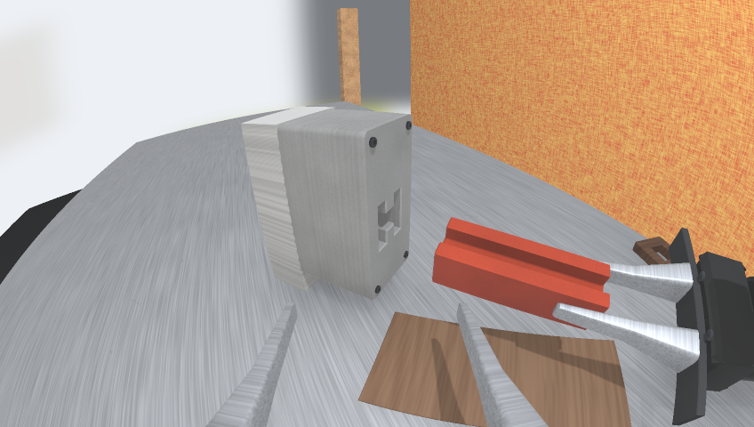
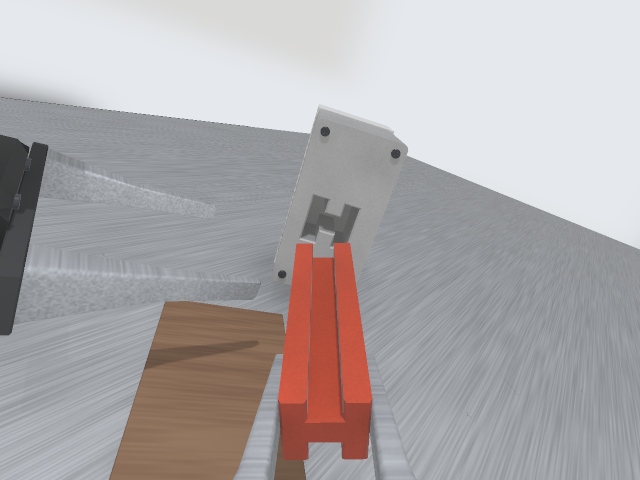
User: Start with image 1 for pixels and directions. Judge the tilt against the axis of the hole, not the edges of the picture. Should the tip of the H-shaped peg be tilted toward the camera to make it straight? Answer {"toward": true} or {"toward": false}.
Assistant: {"toward": false}
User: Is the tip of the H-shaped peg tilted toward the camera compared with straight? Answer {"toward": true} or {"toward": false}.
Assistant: {"toward": true}
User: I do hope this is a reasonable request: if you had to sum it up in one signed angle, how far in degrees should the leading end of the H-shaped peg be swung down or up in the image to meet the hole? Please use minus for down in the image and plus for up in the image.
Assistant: -3°
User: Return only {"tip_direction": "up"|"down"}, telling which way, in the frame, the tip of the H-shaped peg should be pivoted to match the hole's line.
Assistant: {"tip_direction": "down"}
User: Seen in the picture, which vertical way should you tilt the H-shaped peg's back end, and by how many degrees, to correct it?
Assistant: Up, 3°
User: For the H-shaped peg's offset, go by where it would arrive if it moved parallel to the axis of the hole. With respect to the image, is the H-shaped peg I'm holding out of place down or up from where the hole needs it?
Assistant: down
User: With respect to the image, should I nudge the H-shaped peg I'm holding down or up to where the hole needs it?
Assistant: up
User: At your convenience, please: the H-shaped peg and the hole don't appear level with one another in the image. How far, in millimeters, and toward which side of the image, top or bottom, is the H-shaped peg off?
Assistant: Toward the bottom, 8.7 mm
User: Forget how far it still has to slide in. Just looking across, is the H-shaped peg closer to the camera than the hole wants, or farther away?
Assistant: farther away
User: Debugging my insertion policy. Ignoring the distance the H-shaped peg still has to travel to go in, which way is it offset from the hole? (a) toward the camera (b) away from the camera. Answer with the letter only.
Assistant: b
